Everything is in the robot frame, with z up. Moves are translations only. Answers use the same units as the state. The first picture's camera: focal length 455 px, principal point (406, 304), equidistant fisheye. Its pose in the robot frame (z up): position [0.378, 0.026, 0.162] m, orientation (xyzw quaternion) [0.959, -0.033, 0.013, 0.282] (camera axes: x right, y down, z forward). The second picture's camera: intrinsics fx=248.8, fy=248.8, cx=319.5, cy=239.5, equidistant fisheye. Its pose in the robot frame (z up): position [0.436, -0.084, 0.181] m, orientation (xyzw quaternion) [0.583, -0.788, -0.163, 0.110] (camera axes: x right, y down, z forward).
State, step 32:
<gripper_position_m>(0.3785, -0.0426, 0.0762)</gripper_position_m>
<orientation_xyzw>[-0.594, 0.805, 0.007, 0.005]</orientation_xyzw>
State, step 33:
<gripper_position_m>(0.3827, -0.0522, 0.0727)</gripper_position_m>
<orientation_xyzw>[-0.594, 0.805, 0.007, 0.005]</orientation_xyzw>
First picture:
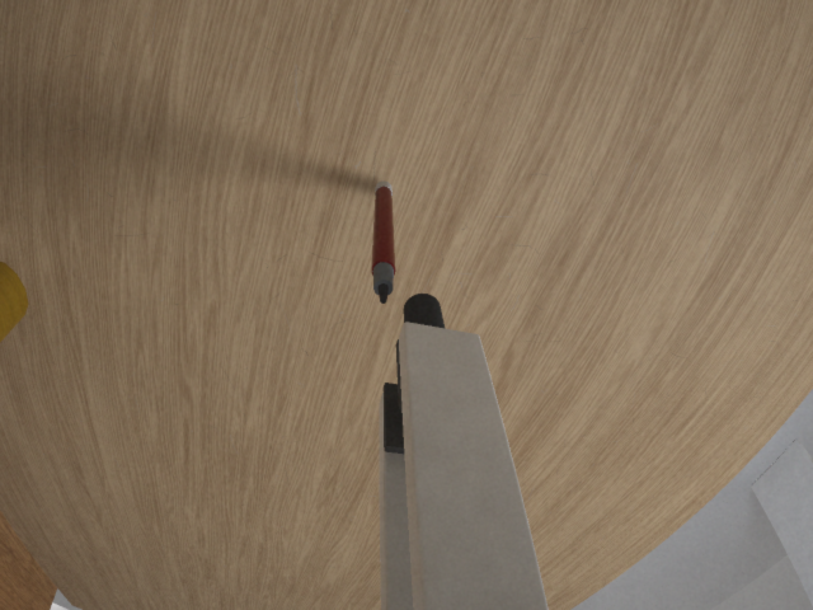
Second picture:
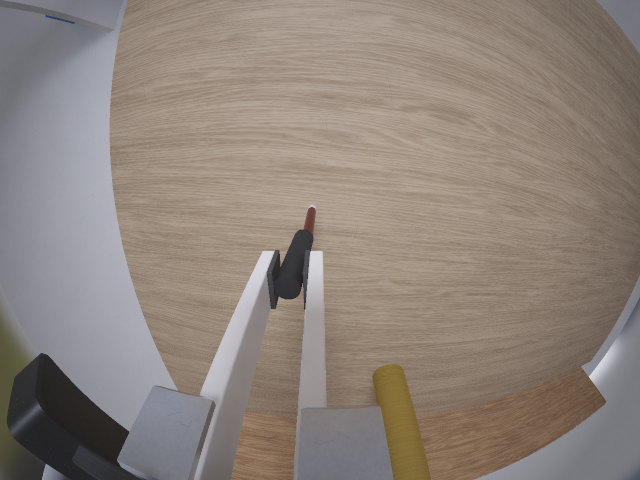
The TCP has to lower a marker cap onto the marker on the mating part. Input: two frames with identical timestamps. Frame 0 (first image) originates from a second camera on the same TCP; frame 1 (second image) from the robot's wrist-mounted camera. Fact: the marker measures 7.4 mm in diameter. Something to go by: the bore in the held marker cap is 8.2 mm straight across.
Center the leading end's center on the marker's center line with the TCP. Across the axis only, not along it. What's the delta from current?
(-0.0122, 0.0040, 0.0000)
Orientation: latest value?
[-0.594, 0.805, 0.007, 0.005]
